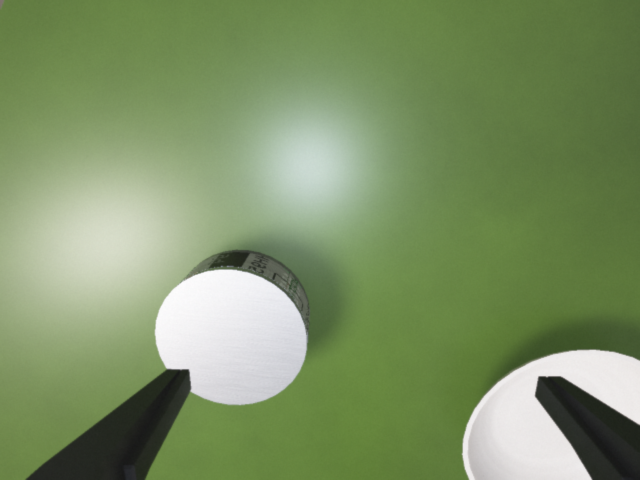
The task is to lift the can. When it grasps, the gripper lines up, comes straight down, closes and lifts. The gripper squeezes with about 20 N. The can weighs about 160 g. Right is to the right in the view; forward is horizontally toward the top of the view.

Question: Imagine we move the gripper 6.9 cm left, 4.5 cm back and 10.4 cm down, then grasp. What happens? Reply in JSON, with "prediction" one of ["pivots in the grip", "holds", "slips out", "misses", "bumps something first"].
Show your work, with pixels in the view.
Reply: Open fingertips: (141, 332) and (314, 335)
Their height above the table: 2.6 cm
Way in: clear.
The fingers overlap it by 0.9 cm from their tips.
Width at the pads: 8.4 cm
Once gripped, the pads press on it head-on.
Weight: about 160 g
Center of mass: (238, 325), 0.2 cm horizontally from the middle of where it's gripped
The pads can hold that.
Answer: {"prediction": "holds"}

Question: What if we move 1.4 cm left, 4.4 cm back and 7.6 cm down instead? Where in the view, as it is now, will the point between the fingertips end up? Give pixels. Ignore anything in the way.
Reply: (320, 361)

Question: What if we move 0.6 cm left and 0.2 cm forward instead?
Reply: (342, 375)

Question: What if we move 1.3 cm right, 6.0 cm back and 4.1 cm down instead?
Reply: (379, 440)

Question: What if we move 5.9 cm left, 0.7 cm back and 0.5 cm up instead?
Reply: (158, 408)

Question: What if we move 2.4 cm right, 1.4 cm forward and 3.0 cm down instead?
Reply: (424, 297)

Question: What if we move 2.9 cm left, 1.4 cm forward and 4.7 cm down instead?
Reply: (281, 277)

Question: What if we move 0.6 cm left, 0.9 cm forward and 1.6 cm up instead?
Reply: (342, 390)
